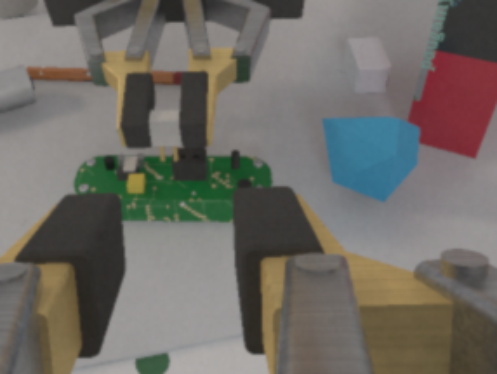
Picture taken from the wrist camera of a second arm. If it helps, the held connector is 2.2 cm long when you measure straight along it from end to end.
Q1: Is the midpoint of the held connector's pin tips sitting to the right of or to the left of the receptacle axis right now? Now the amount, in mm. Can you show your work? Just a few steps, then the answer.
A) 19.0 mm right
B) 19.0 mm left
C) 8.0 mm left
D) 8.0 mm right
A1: Leading end at [169, 159], receptacle at [189, 155]
Gap along the axis ≈ 5.2 mm
Pushed straight in, it lands at [170, 168]
Its miss has a component of 19.8 px to the left
Scale that way ≈ 2.49 px/mm
Offset = 19.8 / 2.49 = 8.0 mm
So: C

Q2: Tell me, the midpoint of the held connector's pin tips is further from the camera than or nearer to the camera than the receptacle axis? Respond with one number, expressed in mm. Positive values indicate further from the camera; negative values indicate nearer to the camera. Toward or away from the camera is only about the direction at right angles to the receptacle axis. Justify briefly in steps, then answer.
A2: Leading end at [169, 159], receptacle at [189, 155]
Gap along the axis ≈ 5.2 mm
Pushed straight in, it lands at [170, 168]
Its miss has a component of 11.7 px nearer to the camera
Scale that way ≈ 1.7 px/mm
Offset = 11.7 / 1.7 = 6.9 mm
So: -6.9
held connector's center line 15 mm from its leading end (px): [166, 129]
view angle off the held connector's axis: 48°
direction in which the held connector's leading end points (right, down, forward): [0.07, 0.75, 0.66]
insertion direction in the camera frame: [0.07, 0.74, 0.67]
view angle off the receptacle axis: 48°
